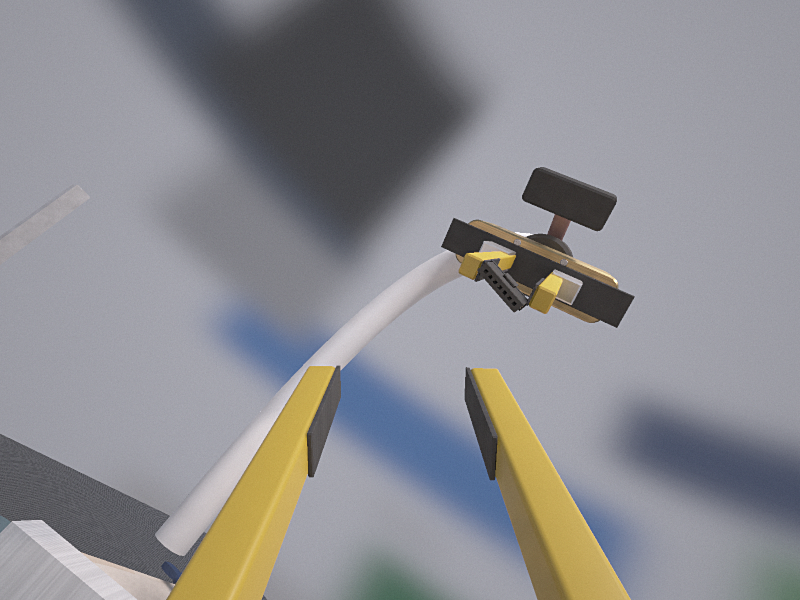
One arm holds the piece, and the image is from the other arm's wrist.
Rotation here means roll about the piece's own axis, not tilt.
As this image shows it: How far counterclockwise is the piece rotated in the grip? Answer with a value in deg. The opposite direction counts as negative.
-23
